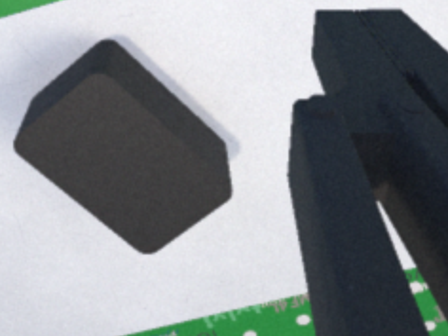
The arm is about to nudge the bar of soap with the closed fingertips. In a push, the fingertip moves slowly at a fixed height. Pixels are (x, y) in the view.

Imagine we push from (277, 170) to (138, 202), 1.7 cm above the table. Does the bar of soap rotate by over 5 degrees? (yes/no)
yes
